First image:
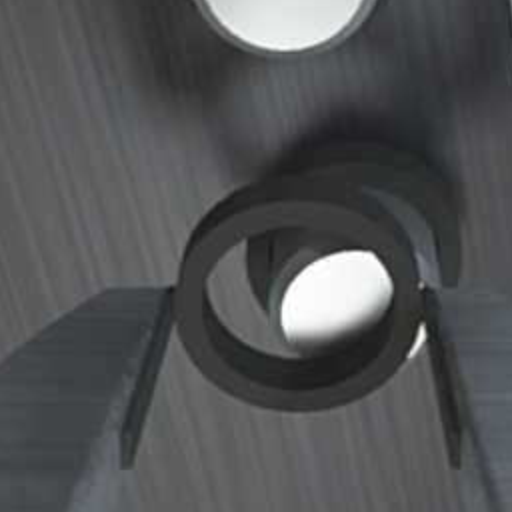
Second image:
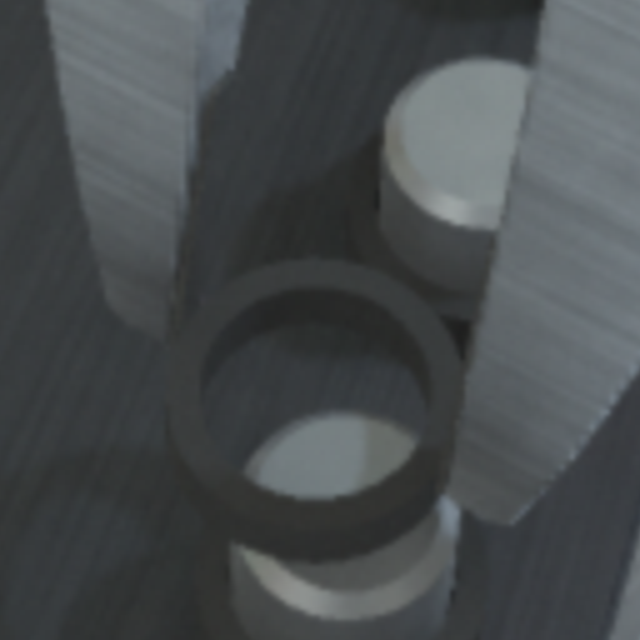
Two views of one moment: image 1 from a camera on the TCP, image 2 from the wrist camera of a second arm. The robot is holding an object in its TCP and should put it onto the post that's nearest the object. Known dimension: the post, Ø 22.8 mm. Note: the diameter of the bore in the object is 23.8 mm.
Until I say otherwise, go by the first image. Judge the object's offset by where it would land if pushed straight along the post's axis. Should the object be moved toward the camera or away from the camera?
away from the camera

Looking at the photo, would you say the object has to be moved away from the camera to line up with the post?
Yes

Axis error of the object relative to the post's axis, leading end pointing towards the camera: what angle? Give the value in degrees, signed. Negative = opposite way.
0

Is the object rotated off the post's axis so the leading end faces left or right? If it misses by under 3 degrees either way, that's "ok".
ok
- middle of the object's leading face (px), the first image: [300, 280]
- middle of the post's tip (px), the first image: [356, 316]
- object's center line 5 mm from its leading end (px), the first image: [299, 302]
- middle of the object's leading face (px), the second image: [313, 425]
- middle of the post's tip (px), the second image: [347, 502]
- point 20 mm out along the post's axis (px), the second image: [355, 395]
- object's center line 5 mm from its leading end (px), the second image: [315, 399]
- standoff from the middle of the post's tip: 0 mm
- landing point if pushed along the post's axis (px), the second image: [313, 426]
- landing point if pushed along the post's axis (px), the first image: [300, 279]
